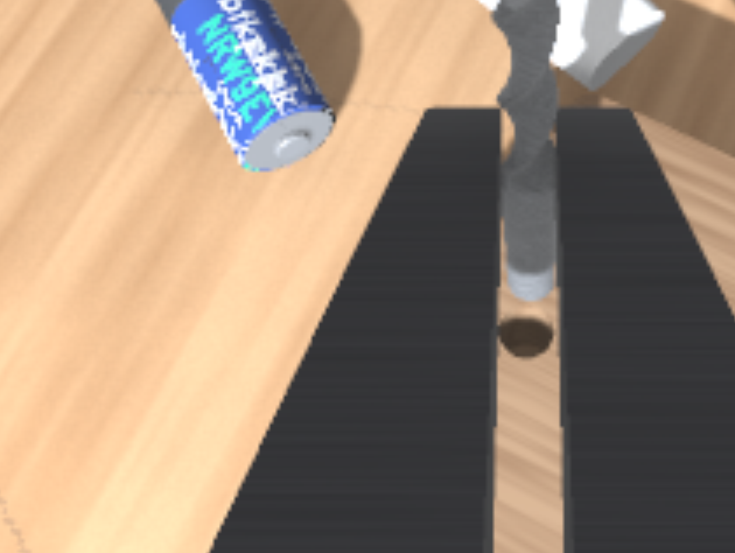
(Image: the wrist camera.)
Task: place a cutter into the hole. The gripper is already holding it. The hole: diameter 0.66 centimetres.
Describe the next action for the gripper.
Move the cutter 0.6 mm left. Then push it straight in.
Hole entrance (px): x=526, y=331
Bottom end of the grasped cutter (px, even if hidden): x=531, y=279
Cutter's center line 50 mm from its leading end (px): x=525, y=45
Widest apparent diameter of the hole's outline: 55 px
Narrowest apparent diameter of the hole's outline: 53 px
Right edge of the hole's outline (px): x=554, y=331
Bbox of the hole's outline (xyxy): [498, 305, 554, 358]
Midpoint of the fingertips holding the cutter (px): x=528, y=138
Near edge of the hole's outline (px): x=526, y=358
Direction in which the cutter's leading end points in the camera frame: [0.01, 0.50, 0.86]
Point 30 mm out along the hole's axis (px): x=525, y=234
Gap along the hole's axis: 18.0 mm
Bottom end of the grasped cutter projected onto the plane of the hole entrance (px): x=531, y=334
